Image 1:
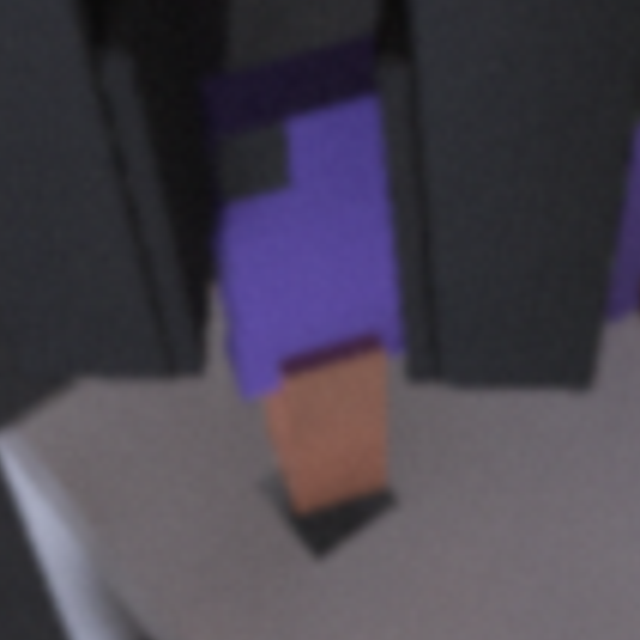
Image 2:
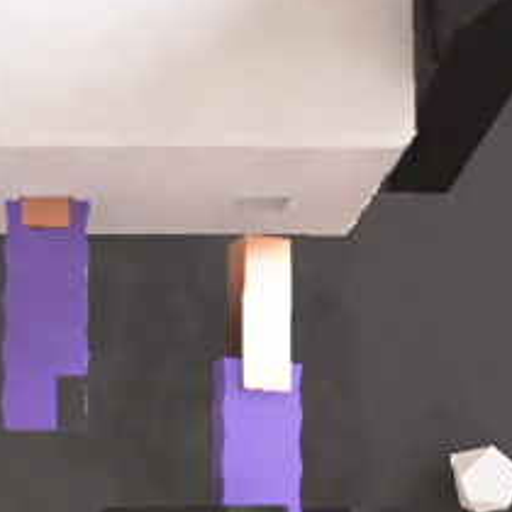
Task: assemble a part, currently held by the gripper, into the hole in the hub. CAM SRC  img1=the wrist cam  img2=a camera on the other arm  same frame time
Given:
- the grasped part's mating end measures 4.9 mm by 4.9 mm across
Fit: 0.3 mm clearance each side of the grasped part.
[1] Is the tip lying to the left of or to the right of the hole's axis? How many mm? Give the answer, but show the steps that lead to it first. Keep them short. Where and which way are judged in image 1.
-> Tip at [327, 459], hole at [328, 493]
Gap along the axis ≈ 4.1 mm
Pushed straight in, it lands at [332, 493]
Its miss has a component of 4.0 px to the right
Scale that way ≈ 18.88 px/mm
Offset = 4.0 / 18.88 = 0.2 mm
Answer: 0.2 mm right

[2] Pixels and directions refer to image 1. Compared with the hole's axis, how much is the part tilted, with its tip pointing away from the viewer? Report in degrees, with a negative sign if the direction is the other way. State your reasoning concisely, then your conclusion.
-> If it were straight, the part would be seen about 26° from end-on
It's seen about 24° from end-on
Its rear end leans 26 - 24 = 2° toward the viewer, so its tip points away from the viewer
Answer: +2

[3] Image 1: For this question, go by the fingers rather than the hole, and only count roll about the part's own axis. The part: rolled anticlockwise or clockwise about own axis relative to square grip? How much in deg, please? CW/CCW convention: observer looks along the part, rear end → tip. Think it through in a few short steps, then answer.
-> Across its tip, its midline runs from [281, 473] to [372, 446]
Square in the fingers, that would run from [279, 457] to [374, 461]
So it's rolled about 21° anticlockwise
Answer: 21 degrees anticlockwise

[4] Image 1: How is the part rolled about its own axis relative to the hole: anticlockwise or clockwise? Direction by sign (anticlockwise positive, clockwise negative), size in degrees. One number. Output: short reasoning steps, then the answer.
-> Across its tip, its midline runs from [281, 473] to [372, 446]
Matched to the hole, that would run from [288, 485] to [365, 433]
So it's rolled about 18° clockwise
Answer: -18
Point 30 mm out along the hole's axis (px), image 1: [280, 200]
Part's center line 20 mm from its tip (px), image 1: [316, 277]
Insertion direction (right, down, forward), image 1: [-0.01, 0.30, 0.95]
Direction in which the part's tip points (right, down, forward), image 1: [-0.05, 0.28, 0.96]
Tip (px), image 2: [258, 242]
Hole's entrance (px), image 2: [259, 204]
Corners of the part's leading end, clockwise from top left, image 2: [228, 245], [246, 233], [289, 238], [270, 250]
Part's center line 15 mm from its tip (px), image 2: [257, 383]
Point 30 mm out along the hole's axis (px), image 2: [262, 489]
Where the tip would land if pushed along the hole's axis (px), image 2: [258, 204]

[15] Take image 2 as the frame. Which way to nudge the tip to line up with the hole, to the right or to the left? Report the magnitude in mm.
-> 0.1 mm right
